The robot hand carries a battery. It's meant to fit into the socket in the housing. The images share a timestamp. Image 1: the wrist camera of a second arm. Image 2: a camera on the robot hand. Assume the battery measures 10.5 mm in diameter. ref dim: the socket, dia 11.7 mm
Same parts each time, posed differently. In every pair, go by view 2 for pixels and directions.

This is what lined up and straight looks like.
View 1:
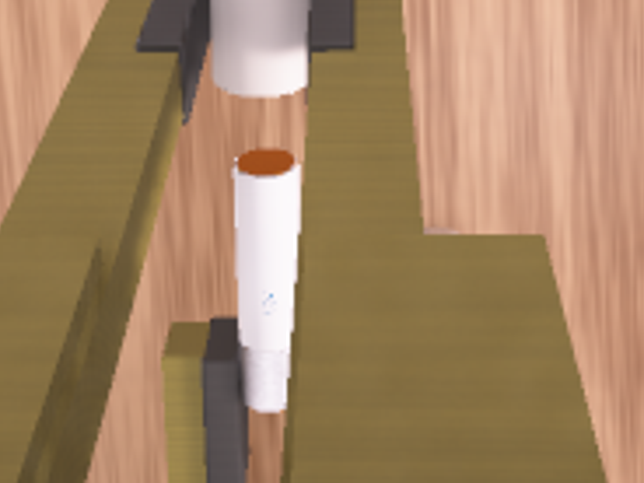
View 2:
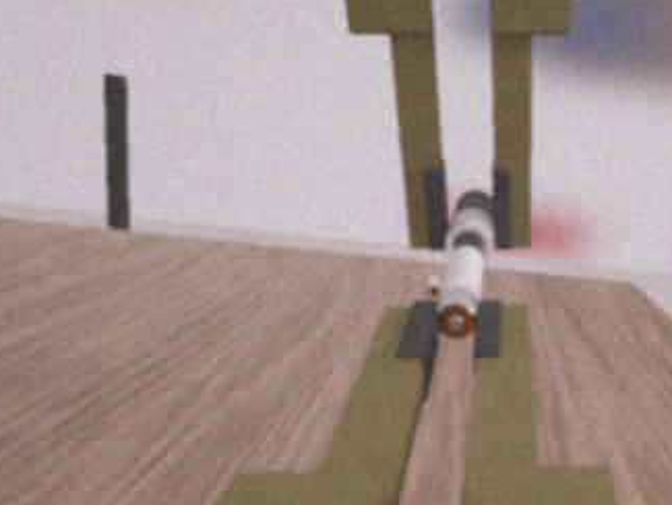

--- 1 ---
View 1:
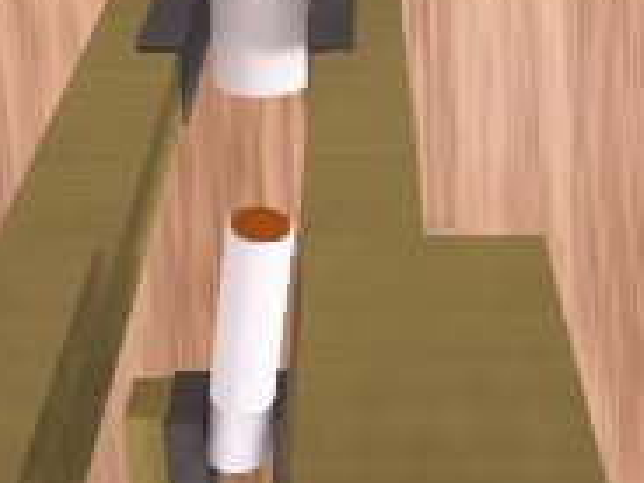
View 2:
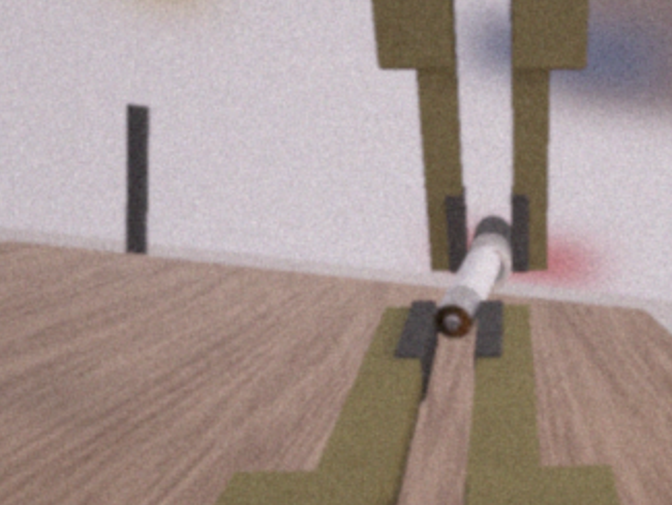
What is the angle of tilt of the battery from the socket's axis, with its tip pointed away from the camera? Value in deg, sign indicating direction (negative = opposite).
-4
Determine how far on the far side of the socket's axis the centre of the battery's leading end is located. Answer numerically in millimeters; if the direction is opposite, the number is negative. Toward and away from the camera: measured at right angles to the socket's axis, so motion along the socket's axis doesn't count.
-9.1
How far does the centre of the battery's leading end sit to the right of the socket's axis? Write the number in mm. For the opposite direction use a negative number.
-1.8
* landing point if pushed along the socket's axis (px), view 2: [486, 244]
